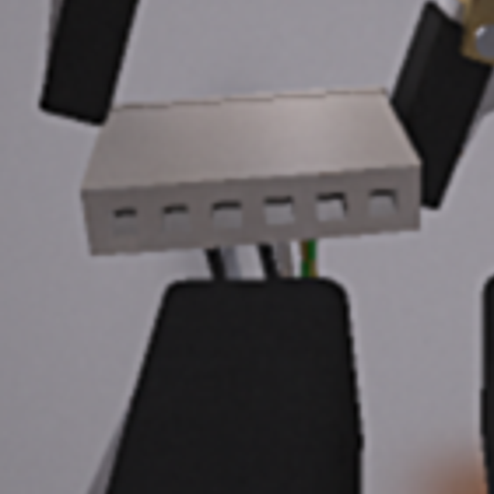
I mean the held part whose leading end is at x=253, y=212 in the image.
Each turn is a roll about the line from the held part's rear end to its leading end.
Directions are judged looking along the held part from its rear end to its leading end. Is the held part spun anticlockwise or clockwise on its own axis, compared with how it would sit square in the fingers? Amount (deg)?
20° clockwise
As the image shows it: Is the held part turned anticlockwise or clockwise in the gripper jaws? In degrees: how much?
20° anticlockwise
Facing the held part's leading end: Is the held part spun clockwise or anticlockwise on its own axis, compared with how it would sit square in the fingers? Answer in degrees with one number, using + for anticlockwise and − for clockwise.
20
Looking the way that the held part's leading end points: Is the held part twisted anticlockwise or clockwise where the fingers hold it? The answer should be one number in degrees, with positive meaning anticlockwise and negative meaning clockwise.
-20
